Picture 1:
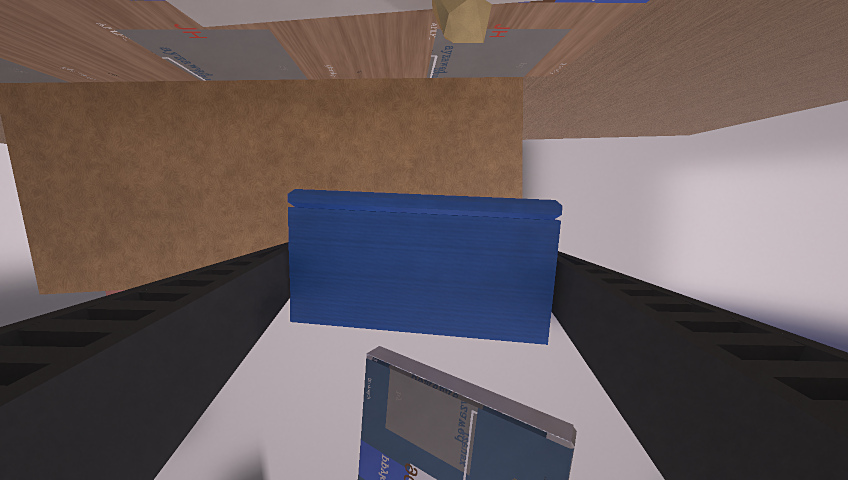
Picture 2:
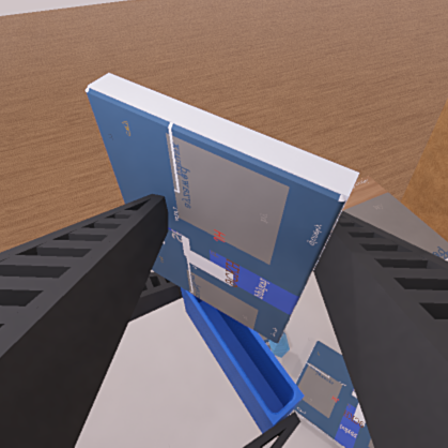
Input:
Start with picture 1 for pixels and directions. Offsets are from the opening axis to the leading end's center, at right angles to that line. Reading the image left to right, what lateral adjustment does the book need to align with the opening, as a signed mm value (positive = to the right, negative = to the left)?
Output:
-15 mm
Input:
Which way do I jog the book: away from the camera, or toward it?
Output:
away
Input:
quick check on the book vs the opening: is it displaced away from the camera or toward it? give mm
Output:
toward the camera, 4 mm
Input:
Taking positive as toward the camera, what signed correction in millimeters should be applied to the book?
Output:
-4 mm
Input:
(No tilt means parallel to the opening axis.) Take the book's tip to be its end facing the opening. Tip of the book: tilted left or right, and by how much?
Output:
Right by 3°
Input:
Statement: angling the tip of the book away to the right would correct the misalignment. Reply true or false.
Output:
false
